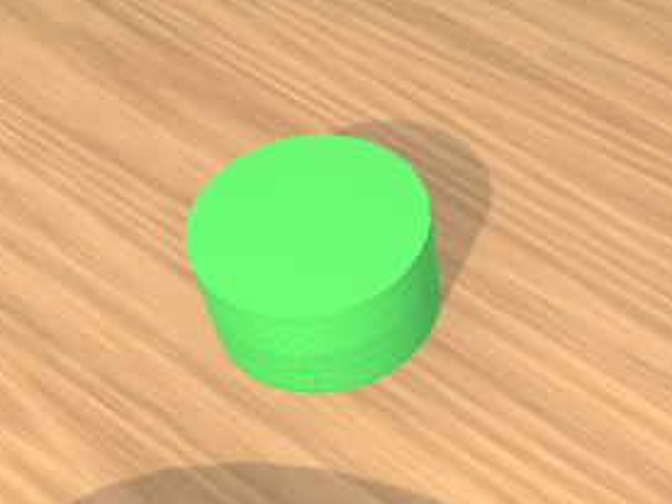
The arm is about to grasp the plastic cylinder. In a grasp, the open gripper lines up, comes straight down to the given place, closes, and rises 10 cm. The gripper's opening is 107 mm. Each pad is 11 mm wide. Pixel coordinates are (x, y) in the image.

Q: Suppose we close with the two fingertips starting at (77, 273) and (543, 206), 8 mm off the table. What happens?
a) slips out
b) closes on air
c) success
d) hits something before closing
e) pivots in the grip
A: c
